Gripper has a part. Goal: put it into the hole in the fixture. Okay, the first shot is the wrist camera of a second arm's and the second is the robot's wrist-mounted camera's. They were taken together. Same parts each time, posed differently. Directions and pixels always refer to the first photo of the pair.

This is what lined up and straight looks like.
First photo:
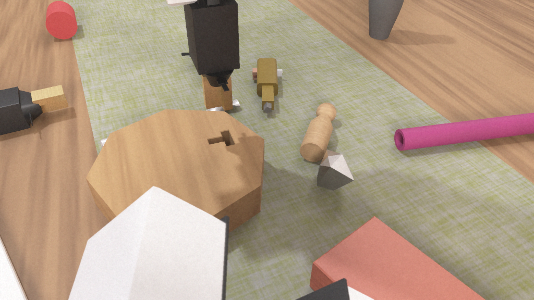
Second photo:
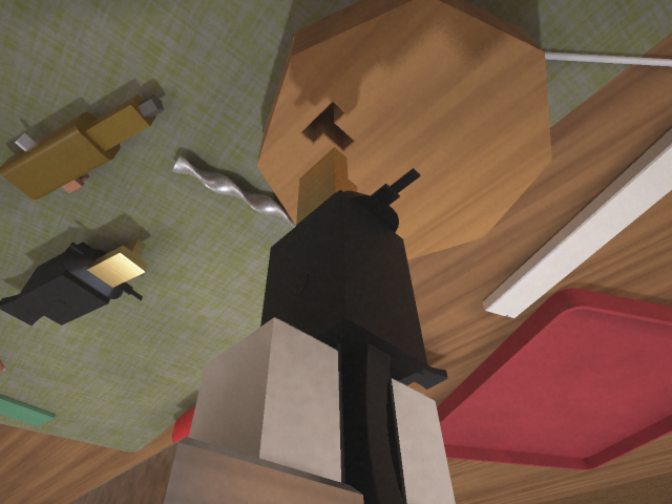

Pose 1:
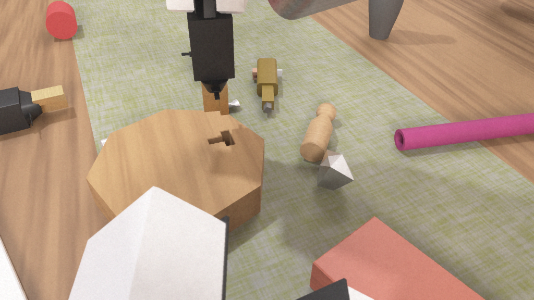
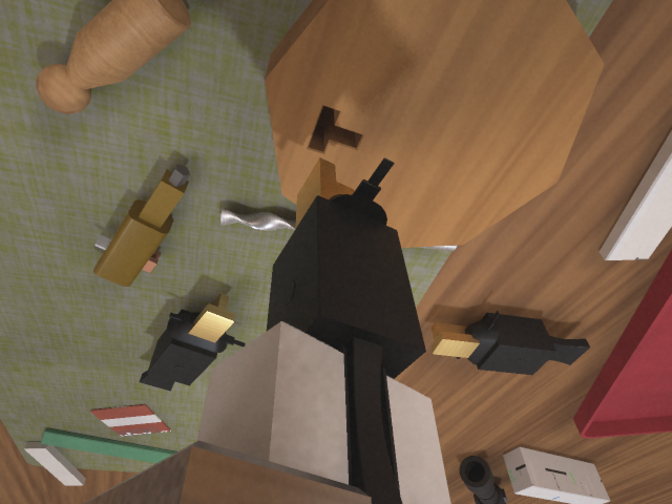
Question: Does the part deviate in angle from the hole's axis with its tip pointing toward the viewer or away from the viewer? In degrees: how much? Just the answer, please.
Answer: 2° away
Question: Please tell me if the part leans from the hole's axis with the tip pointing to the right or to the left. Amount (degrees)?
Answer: 0°
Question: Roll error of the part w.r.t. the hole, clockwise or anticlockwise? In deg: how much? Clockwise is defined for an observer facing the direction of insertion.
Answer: 9° clockwise
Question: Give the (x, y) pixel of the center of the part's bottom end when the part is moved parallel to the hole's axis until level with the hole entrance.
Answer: [217, 132]
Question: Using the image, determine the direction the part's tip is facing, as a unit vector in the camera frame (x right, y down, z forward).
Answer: [-0.02, 0.74, 0.67]
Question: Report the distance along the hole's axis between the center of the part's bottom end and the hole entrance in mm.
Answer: 15.6 mm

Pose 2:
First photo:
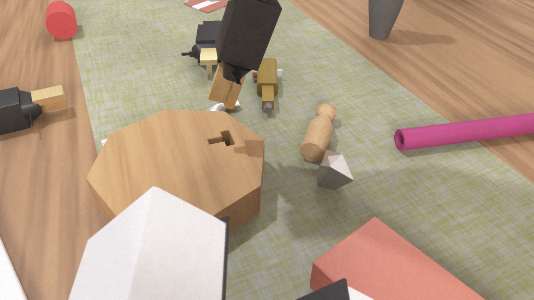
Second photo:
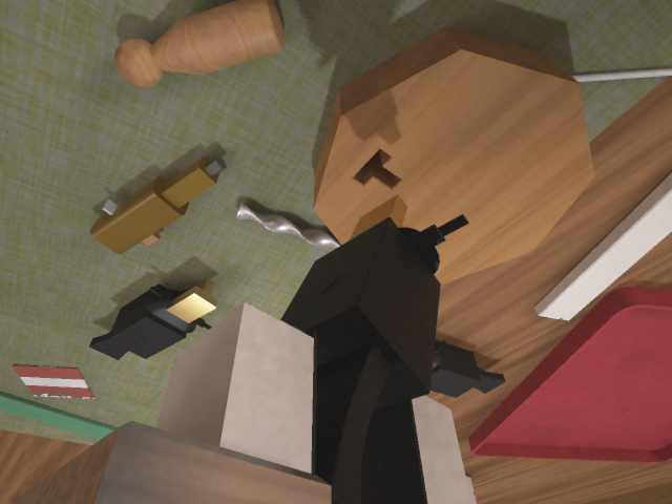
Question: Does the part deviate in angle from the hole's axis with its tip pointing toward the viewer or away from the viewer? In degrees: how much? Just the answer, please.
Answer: 4° toward
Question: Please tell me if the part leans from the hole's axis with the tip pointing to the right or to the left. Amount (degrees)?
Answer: 21° left
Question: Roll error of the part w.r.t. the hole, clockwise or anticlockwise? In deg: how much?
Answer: 11° clockwise
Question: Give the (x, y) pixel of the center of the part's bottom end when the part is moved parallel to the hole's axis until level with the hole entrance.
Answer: [223, 140]
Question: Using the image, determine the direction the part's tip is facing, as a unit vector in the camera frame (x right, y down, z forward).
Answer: [-0.35, 0.78, 0.51]
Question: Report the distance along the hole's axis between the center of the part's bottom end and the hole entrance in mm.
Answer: 26.1 mm
